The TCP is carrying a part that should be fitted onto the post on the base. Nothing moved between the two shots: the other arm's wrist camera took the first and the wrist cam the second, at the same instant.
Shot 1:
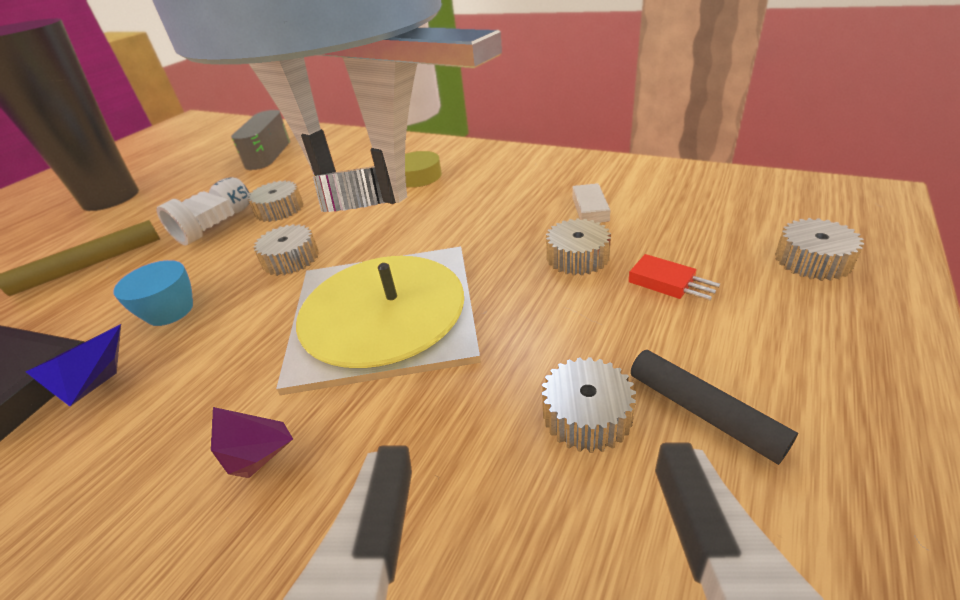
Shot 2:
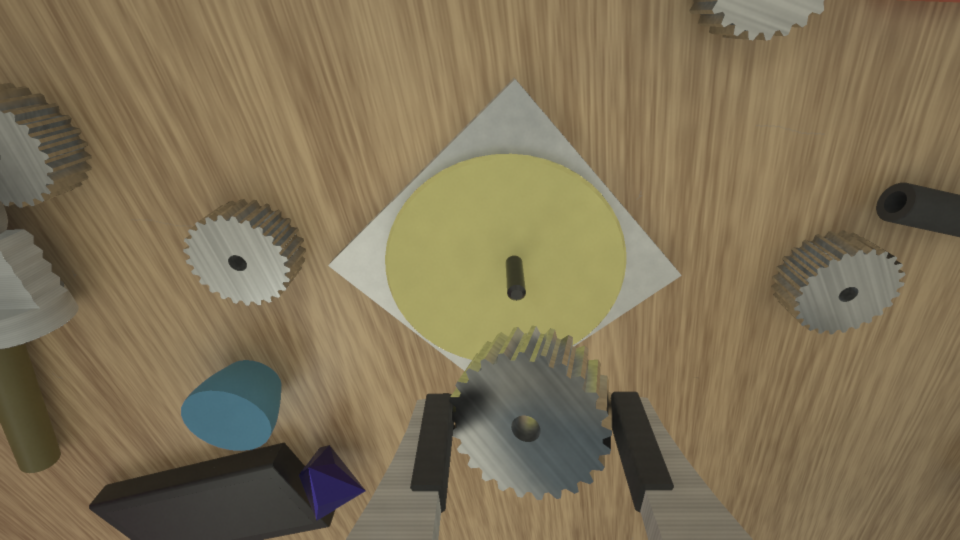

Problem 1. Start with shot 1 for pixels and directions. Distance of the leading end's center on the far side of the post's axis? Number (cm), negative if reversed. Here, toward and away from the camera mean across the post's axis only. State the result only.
-0.47
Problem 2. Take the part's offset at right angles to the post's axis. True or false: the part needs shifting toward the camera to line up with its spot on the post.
False
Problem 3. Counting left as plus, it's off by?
1.4 mm
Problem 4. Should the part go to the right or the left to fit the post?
It should go to the right.
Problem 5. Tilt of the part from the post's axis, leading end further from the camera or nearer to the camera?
nearer
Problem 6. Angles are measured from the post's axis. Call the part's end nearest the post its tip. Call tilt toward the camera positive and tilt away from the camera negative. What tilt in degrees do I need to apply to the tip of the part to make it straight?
-21°
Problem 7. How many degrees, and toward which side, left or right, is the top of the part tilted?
3 degrees, right
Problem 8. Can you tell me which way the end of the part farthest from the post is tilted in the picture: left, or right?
Right
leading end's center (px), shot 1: (362, 204)
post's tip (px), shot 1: (382, 264)
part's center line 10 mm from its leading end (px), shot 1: (356, 177)
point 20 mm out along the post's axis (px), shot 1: (371, 224)
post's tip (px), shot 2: (516, 294)
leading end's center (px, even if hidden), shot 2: (536, 393)
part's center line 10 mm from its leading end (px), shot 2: (528, 419)
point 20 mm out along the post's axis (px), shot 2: (520, 342)
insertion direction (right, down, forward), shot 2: [0.01, -0.50, 0.86]
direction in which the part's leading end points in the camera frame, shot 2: [0.27, -0.24, 0.93]
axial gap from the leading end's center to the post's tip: 3.21 cm
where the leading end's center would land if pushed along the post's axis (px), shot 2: (526, 306)
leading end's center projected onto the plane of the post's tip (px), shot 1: (381, 271)
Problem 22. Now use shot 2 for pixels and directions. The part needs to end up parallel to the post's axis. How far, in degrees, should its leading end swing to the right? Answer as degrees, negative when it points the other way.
-13
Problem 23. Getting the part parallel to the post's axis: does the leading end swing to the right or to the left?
left
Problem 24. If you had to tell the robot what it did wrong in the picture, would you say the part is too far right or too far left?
I'd say it's too far right.
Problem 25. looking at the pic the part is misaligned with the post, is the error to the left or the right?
to the right
